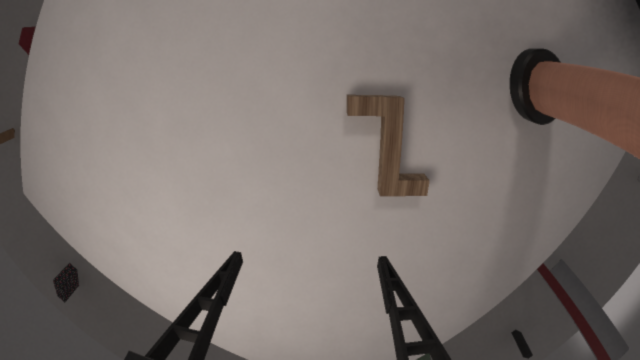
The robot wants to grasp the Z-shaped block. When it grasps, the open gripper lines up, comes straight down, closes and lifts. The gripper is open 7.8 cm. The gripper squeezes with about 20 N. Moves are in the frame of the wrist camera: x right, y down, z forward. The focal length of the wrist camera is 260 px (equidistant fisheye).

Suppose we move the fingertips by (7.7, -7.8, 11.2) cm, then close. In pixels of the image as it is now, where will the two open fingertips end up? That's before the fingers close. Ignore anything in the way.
(352, 146) and (426, 148)

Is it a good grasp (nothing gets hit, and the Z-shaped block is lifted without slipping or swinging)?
Yes

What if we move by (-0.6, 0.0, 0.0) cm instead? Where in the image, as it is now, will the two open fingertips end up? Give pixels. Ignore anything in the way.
(232, 256) and (366, 261)

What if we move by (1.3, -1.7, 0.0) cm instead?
(262, 229) and (400, 231)

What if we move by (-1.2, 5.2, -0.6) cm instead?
(228, 334) and (353, 343)

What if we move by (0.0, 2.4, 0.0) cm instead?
(245, 293) and (375, 298)
